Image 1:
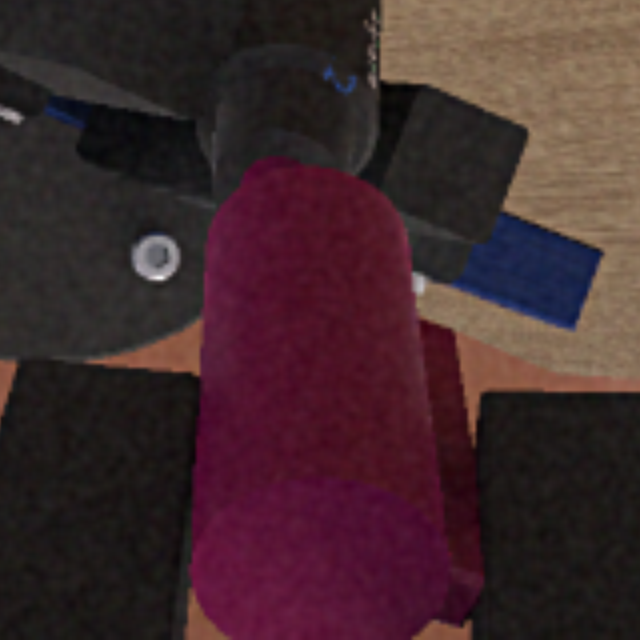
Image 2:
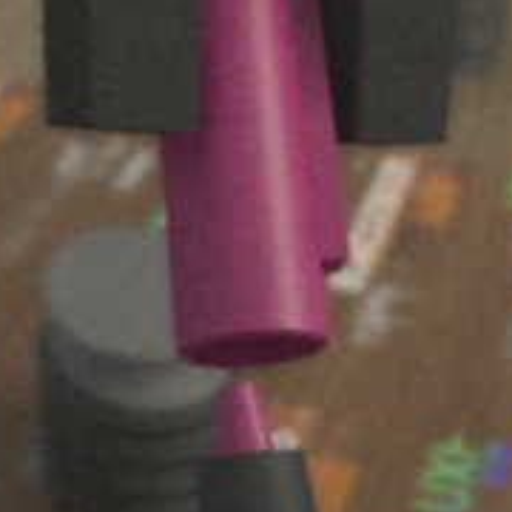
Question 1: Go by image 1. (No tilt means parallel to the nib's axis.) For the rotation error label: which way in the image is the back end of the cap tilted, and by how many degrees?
Right, 3°
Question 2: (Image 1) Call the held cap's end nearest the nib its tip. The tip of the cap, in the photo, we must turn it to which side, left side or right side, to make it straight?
right
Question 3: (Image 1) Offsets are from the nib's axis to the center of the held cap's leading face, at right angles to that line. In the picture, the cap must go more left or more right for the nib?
More left
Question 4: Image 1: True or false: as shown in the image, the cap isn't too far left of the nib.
True
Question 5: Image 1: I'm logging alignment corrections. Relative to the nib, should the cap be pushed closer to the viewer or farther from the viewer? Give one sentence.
It should be pushed farther from the viewer.
